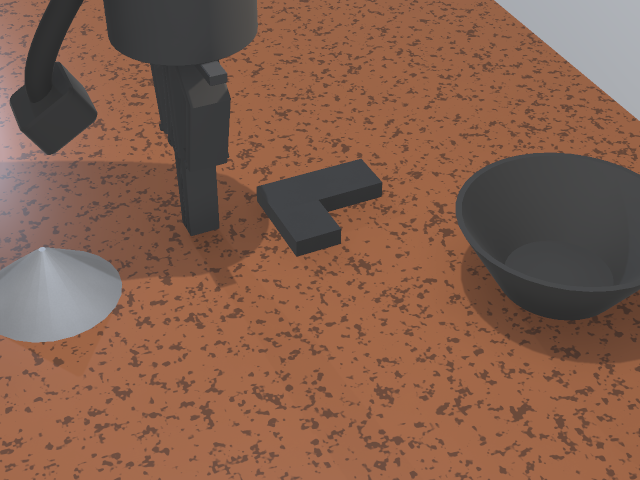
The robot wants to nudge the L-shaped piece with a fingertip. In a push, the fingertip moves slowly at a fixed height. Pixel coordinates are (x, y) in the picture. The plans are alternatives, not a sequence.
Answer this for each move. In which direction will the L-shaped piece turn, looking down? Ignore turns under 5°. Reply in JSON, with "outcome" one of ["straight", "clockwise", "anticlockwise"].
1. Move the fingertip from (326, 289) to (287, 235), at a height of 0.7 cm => {"outcome": "clockwise"}
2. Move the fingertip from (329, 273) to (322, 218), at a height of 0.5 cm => {"outcome": "straight"}
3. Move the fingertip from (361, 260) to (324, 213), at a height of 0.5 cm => {"outcome": "straight"}
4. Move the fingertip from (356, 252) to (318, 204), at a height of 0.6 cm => {"outcome": "straight"}
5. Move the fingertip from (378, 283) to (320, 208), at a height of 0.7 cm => {"outcome": "straight"}
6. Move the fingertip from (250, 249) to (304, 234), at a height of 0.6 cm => {"outcome": "anticlockwise"}
